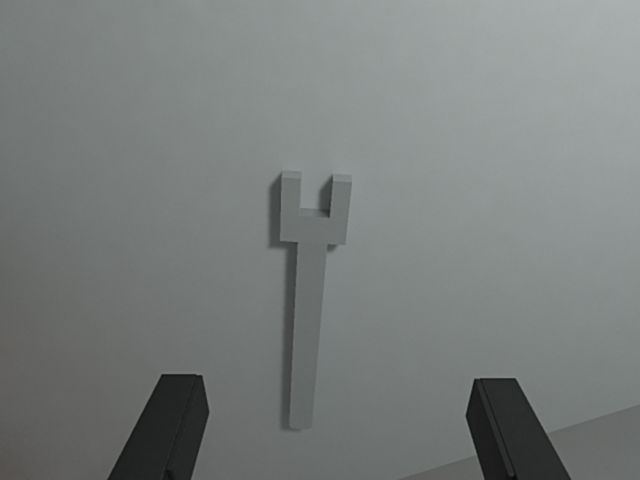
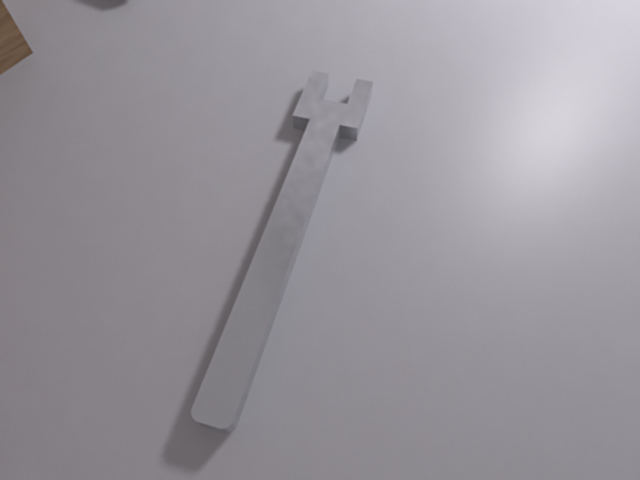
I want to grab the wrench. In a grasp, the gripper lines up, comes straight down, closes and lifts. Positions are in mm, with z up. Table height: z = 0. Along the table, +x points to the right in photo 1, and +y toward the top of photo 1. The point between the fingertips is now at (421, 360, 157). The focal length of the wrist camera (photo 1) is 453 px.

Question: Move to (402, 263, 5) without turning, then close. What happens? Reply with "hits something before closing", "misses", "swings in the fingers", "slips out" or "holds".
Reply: holds

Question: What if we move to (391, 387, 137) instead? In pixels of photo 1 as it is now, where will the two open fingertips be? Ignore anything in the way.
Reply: (101, 259) and (352, 261)

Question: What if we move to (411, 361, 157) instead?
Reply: (169, 392) and (431, 395)

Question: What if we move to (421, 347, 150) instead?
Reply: (220, 405) and (455, 408)

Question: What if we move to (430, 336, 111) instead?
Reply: (268, 337) and (449, 339)

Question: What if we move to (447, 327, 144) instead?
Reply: (313, 433) and (524, 436)

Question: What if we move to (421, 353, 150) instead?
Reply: (216, 390) and (457, 393)

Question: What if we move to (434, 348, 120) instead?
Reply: (277, 330) and (473, 332)

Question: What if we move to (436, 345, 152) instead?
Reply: (271, 415) and (508, 418)
